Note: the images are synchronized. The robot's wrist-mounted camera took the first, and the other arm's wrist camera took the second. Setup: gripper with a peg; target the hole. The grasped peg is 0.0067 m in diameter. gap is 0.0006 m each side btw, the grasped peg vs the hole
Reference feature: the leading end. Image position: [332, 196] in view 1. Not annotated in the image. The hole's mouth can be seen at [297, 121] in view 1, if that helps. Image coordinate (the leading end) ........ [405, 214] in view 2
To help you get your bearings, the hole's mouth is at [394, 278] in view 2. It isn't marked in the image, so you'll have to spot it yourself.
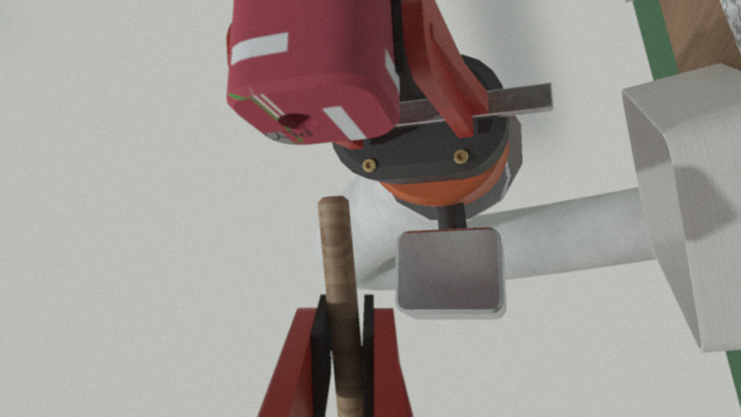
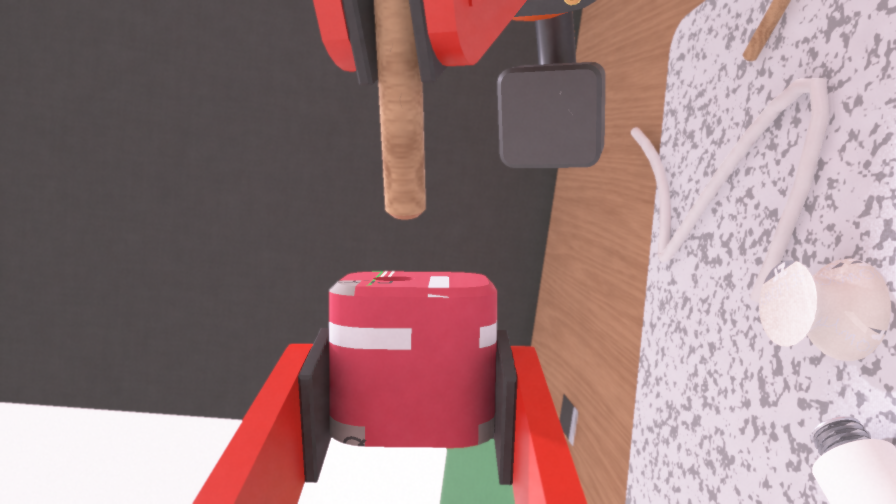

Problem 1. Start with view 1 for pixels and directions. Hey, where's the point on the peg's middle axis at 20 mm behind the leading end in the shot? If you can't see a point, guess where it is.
[341, 289]

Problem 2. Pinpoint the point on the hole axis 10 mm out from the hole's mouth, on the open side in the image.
[295, 170]

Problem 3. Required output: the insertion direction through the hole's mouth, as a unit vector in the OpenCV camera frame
[0.00, -0.97, 0.25]

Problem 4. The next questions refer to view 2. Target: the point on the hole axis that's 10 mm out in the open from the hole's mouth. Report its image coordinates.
[394, 225]

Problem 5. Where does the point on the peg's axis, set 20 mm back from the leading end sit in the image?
[400, 93]

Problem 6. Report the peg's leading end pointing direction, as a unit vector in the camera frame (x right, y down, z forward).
[0.01, 0.90, 0.43]

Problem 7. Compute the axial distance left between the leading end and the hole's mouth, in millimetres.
12

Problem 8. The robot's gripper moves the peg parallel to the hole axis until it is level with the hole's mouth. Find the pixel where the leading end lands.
[405, 287]

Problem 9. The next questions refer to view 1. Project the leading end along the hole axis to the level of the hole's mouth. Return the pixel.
[333, 141]

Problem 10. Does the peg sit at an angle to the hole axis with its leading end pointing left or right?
left

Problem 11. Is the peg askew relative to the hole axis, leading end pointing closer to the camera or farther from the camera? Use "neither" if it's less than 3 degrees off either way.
closer

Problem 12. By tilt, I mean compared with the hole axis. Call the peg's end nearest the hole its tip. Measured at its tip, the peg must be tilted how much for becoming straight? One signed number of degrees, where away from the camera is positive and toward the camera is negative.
+20°

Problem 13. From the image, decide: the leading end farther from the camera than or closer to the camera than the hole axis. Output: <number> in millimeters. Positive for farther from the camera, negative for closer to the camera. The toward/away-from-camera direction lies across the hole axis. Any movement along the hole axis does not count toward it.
+10

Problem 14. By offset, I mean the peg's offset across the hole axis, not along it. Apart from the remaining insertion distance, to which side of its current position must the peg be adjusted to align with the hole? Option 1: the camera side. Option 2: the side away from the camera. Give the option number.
1
